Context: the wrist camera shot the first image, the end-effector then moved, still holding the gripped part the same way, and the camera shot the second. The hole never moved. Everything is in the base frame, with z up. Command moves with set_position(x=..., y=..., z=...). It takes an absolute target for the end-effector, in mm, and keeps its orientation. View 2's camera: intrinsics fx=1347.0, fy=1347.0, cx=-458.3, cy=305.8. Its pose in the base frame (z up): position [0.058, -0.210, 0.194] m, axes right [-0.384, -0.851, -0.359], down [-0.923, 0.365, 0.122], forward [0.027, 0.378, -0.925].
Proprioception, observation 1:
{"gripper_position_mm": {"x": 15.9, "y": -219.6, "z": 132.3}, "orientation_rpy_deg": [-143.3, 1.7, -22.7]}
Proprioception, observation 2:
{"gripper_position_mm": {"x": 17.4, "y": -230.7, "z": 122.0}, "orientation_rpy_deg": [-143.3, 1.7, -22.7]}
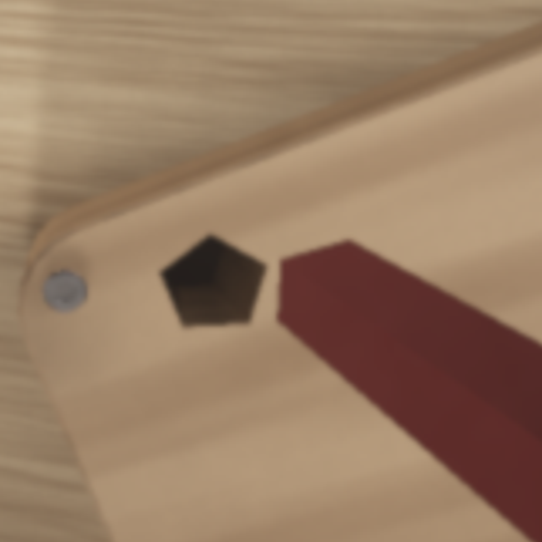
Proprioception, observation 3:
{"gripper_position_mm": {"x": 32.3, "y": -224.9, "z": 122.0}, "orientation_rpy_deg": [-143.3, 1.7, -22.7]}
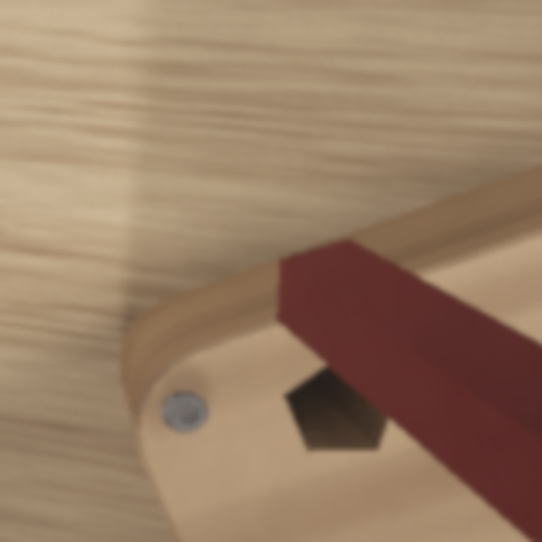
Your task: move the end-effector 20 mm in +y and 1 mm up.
set_position(x=32.3, y=-204.9, z=123.0)

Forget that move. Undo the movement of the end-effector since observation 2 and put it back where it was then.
set_position(x=17.4, y=-230.7, z=122.0)
